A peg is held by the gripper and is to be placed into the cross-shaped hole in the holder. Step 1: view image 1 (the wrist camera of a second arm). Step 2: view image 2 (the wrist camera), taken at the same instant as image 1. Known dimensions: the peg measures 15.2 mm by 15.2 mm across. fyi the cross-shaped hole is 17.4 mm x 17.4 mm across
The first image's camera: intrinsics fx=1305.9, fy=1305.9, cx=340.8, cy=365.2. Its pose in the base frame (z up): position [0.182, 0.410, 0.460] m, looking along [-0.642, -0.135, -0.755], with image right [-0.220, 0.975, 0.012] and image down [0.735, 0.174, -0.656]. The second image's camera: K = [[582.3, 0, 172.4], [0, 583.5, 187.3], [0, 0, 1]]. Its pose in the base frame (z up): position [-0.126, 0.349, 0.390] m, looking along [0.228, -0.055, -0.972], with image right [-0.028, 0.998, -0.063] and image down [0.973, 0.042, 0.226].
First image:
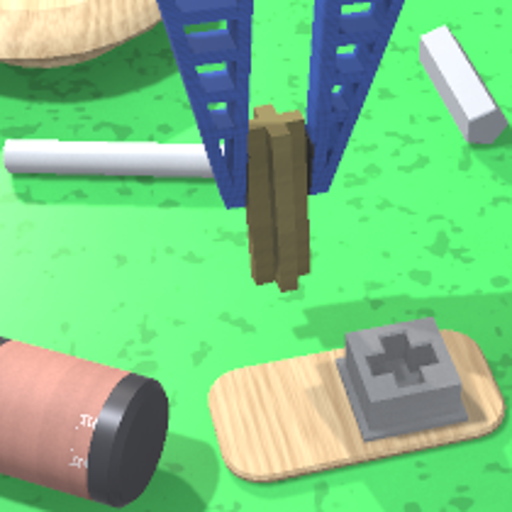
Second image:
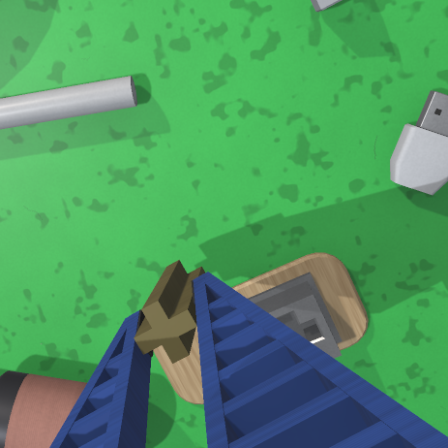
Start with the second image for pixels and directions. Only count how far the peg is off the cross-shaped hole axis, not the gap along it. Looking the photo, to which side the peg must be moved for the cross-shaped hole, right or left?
Right
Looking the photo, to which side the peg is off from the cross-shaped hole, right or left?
Left
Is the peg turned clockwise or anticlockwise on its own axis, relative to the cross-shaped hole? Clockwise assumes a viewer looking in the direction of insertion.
anticlockwise
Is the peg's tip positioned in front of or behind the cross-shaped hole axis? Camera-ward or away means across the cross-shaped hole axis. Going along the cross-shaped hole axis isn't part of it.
in front
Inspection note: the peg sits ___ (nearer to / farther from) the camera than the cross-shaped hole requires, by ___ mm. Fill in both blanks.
Nearer to, 24 mm
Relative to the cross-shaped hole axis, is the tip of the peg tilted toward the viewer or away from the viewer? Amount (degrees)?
away, 8 deg
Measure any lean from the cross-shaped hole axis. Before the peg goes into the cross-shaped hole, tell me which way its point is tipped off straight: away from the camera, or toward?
Away
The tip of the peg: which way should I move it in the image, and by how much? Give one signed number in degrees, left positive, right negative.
2°
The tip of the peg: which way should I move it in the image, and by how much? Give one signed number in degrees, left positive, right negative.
2°
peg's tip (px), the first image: [281, 274]
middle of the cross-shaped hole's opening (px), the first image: [402, 358]
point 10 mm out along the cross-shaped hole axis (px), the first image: [404, 331]
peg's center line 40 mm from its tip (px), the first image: [273, 143]
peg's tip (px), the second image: [184, 283]
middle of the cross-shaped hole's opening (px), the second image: [294, 339]
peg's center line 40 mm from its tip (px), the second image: [168, 323]
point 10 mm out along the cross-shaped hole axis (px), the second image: [298, 354]
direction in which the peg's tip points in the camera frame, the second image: [0.12, -0.09, 0.99]
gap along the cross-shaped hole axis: 3 mm
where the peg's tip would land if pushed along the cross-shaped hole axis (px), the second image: [185, 280]
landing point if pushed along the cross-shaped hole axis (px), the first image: [281, 282]
